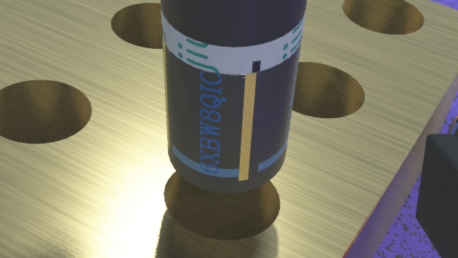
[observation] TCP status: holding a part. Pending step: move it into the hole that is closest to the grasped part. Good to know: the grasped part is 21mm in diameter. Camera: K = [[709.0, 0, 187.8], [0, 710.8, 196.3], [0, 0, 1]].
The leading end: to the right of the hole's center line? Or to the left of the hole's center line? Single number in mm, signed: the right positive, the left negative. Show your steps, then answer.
Leading end at [226, 149], hole at [222, 197]
Gap along the axis ≈ 10.6 mm
Pushed straight in, it lands at [220, 192]
Its miss has a component of 2.7 px to the left
Scale that way ≈ 5.33 px/mm
Offset = 2.7 / 5.33 = 0.5 mm
=> -0.5

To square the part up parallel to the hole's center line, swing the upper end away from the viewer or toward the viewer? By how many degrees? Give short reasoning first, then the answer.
Leading end at [226, 149]
20 mm back along its center line: [230, 60]
If it were straight, that would be at [241, 52]
The difference has a component of 8.8 px toward the viewer
At about 3.43 px/mm, that's 8.8 / 3.43 = 2.6 mm
Its upper end leans asin(2.6 / 20) = 7° that way, so its leading end points away from the viewer
=> 7 degrees away

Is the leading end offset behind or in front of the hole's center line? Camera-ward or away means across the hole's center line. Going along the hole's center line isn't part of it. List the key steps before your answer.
Leading end at [226, 149], hole at [222, 197]
Gap along the axis ≈ 10.6 mm
Pushed straight in, it lands at [220, 192]
Its miss has a component of 4.3 px away from the viewer
Scale that way ≈ 3.64 px/mm
Offset = 4.3 / 3.64 = 1.2 mm
=> behind

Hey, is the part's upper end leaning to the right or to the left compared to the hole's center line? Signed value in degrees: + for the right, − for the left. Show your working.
Leading end at [226, 149]
20 mm back along its center line: [230, 60]
If it were straight, that would be at [241, 52]
The difference has a component of 9.5 px to the left
At about 6.35 px/mm, that's 9.5 / 6.35 = 1.5 mm
Its upper end leans asin(1.5 / 20) = 4° that way, so its leading end points to the right
=> -4
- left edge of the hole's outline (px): [164, 188]
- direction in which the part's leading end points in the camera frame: [0.01, 0.64, 0.77]
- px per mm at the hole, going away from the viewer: 3.7
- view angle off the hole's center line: 47 degrees
